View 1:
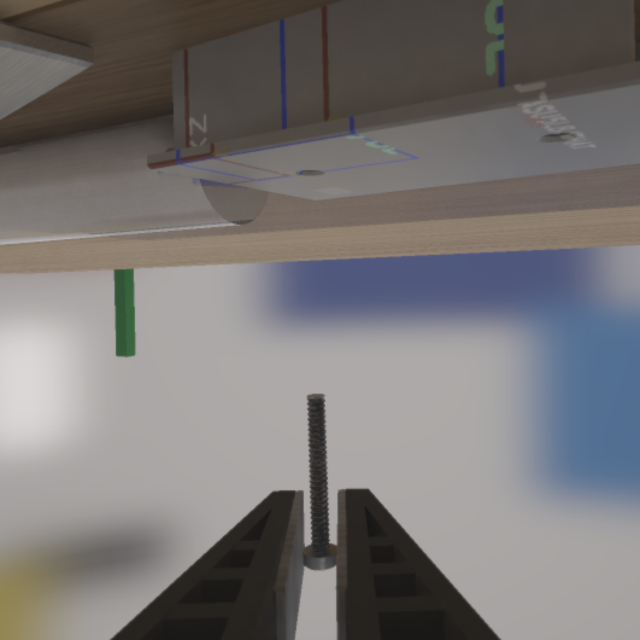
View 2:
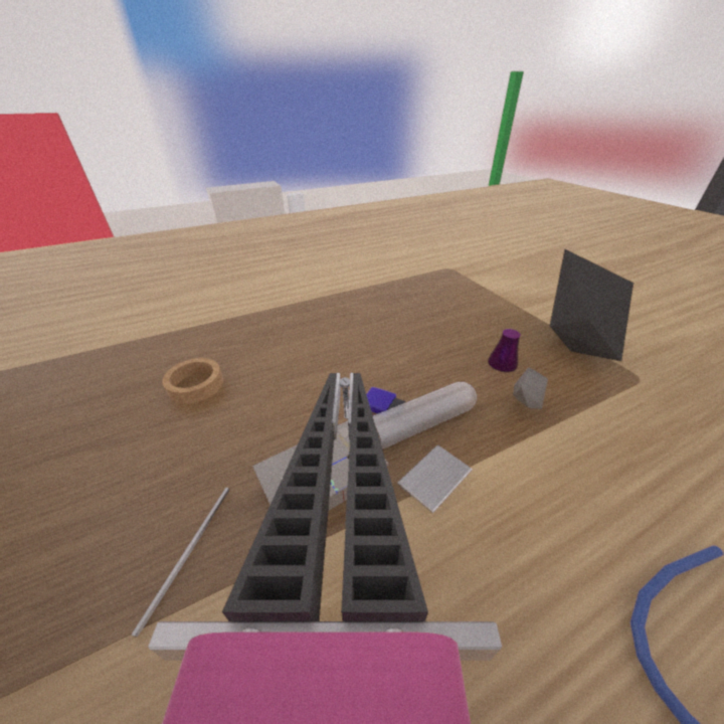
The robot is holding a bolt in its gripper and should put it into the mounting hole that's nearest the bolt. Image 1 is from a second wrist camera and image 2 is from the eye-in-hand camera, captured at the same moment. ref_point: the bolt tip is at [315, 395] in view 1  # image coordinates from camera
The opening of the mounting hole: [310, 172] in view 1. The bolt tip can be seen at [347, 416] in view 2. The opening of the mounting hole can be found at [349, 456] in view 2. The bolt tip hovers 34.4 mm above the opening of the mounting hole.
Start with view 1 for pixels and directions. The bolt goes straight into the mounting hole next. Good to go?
Yes. It's lined up and straight, so guide it straight in.
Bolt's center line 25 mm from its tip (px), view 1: [320, 556]
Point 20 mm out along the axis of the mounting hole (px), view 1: [313, 302]
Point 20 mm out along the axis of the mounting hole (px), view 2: [348, 434]
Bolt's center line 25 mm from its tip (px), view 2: [344, 382]
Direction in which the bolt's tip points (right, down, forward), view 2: [0.01, 0.78, 0.63]
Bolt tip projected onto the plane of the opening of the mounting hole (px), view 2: [349, 456]
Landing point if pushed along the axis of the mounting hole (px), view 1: [310, 172]
